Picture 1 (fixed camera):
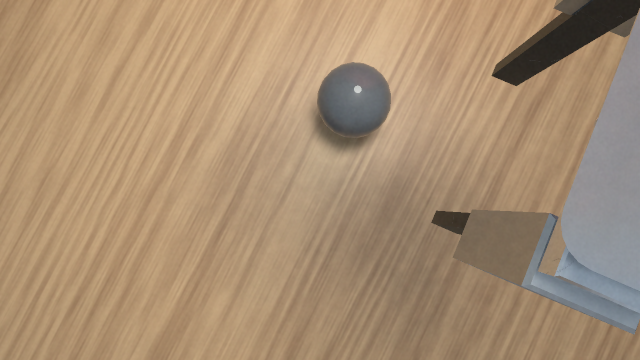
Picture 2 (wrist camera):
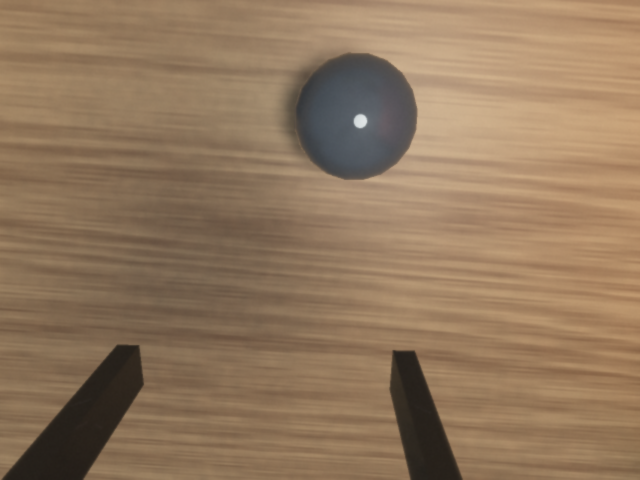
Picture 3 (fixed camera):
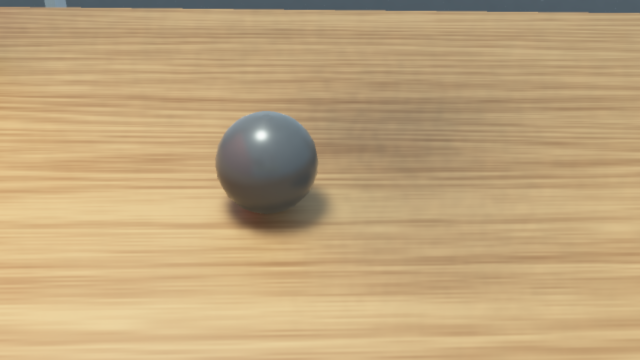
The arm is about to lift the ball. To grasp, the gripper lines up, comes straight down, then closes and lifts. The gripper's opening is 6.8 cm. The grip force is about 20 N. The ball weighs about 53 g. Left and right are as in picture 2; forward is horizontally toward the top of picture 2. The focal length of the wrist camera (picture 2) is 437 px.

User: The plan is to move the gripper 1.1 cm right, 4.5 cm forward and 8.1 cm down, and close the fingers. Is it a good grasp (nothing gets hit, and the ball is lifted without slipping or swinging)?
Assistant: No.
